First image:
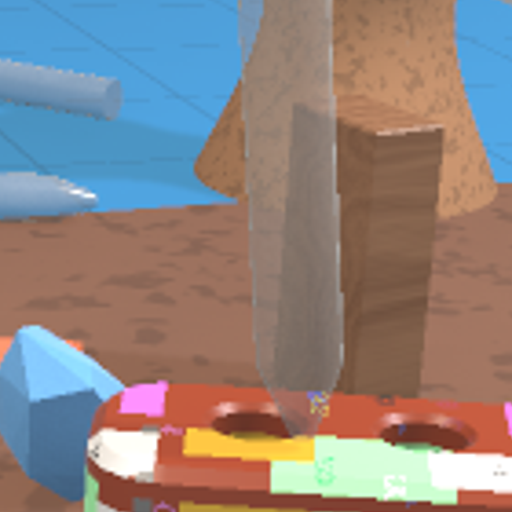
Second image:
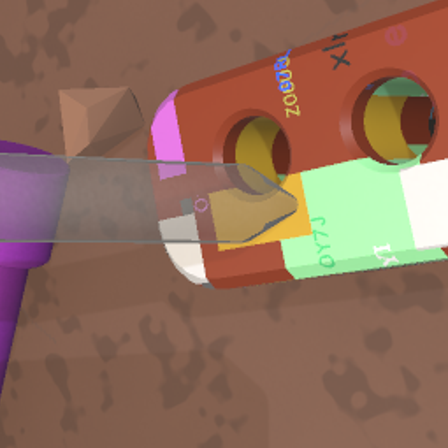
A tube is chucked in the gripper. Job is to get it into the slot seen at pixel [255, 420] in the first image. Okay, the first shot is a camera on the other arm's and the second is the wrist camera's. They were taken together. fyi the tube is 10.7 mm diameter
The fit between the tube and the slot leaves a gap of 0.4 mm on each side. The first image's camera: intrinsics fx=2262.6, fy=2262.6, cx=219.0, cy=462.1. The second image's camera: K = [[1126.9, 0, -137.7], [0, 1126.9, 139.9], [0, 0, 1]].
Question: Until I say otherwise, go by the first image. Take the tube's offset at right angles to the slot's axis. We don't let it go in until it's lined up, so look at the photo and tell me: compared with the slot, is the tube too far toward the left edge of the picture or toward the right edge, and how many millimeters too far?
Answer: Toward the right edge, 6 mm
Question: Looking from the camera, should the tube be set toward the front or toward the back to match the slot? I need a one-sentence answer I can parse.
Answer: It should be set toward the back.
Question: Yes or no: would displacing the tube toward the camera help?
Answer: No
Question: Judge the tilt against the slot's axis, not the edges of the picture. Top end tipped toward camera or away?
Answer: away
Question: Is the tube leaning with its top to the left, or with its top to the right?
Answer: Top to the left
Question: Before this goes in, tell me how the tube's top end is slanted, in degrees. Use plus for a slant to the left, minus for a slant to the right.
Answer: +7°
